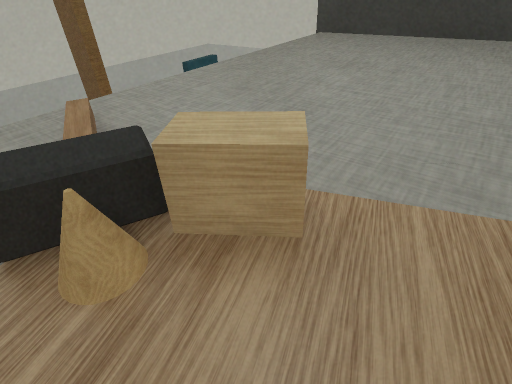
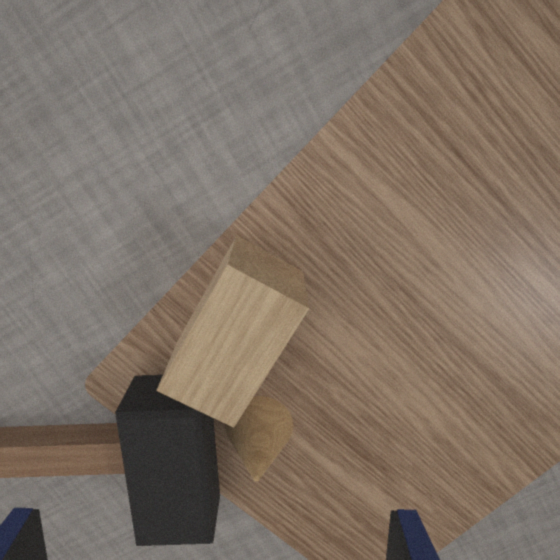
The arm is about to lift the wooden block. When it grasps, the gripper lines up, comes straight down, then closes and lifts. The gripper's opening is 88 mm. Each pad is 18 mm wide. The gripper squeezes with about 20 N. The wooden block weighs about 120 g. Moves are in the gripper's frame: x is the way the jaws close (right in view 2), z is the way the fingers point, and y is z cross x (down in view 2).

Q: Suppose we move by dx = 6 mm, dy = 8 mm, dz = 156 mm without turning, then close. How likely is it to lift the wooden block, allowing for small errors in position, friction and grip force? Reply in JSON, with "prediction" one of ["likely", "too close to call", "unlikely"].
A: {"prediction": "too close to call"}

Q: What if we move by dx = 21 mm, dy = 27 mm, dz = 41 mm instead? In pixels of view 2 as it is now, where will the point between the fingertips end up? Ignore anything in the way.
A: (291, 505)

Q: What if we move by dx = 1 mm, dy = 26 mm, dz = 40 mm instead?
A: (234, 505)

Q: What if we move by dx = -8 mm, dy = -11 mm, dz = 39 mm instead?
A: (204, 412)

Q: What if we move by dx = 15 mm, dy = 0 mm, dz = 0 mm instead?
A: (274, 536)

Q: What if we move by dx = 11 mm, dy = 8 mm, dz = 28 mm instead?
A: (263, 484)

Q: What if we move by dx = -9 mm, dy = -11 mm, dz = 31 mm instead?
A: (197, 430)
